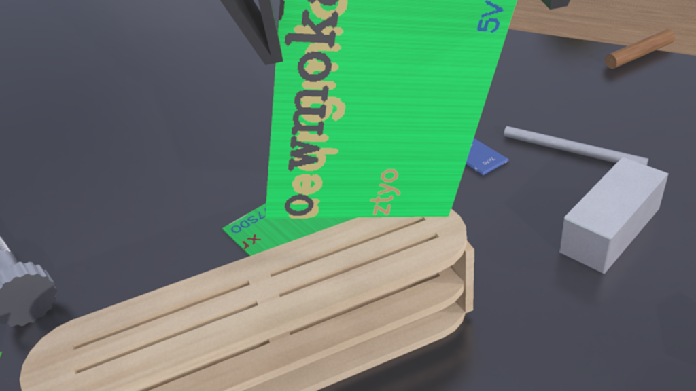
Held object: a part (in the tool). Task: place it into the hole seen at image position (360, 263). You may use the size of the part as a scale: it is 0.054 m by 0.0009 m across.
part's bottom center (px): (359, 217)
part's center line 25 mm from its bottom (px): (373, 147)
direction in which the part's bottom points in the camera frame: [-0.13, 0.76, 0.64]
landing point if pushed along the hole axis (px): (367, 276)
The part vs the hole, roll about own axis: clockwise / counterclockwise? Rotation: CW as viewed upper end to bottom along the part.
clockwise
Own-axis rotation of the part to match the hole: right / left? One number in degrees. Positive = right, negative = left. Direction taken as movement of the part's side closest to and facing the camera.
13
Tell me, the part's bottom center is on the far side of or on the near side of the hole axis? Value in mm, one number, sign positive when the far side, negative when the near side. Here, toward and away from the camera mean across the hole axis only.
-6.0
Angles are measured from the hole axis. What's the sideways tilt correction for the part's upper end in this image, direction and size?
Left, 14°
